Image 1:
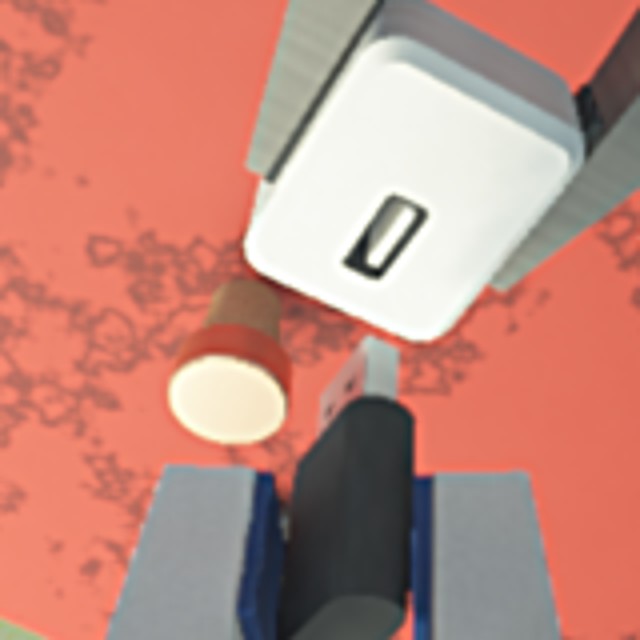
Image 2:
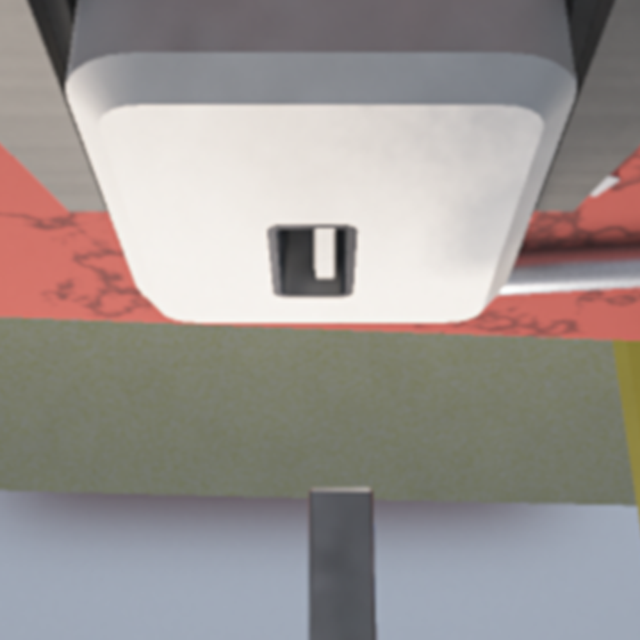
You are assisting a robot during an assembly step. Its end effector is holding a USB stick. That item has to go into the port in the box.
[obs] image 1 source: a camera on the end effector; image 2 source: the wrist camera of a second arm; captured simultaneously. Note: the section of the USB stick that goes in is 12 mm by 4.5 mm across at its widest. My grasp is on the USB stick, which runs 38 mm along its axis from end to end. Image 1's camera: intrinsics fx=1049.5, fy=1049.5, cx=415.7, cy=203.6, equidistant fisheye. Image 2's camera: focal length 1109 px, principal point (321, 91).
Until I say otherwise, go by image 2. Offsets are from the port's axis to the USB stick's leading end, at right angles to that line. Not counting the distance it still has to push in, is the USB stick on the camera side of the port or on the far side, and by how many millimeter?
On the far side, 8.6 mm.
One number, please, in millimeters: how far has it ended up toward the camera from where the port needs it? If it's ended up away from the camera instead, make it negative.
-8.6 mm
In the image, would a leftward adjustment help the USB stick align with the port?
Yes
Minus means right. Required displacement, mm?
2.0 mm
